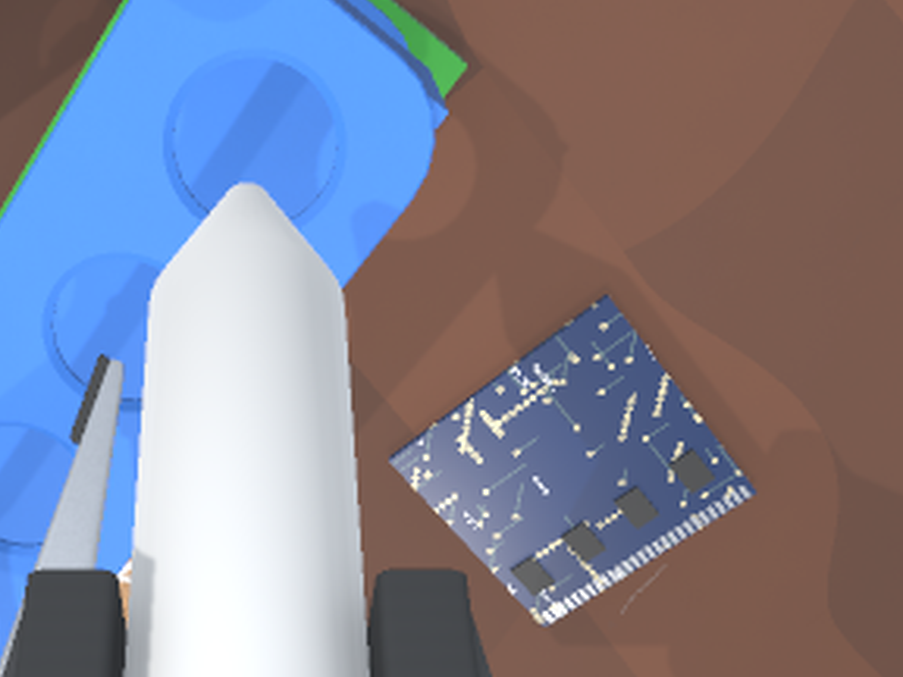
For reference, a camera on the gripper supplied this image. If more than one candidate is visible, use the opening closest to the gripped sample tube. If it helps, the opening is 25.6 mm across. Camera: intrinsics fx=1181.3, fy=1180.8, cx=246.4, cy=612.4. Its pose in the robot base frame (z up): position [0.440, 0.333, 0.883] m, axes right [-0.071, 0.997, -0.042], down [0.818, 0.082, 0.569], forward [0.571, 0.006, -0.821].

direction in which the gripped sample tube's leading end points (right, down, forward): [0.00, -0.83, 0.56]
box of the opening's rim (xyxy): [173, 59, 336, 230]
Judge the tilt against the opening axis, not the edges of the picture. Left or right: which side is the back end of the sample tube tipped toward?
Right
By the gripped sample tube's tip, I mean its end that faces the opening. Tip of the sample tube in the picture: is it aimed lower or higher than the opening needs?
higher
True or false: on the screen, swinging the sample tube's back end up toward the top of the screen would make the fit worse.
False
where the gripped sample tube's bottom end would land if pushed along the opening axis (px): (254, 150)
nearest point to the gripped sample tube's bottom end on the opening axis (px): (246, 200)
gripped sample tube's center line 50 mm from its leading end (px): (246, 485)
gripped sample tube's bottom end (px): (246, 202)
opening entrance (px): (254, 148)
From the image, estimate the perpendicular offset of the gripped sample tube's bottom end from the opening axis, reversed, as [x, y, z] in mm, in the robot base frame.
[-0.2, 0.0, 0.0]
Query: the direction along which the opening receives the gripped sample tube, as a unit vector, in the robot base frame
[0.00, 0.00, -1.00]
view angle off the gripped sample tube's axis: 37 deg
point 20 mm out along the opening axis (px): (249, 183)
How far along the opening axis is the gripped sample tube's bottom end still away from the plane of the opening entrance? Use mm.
Unclear when looking along the axis: roughly 18 to 39 mm. A side view would settle it.
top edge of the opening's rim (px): (254, 59)
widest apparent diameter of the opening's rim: 172 px
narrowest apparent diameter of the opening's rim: 163 px
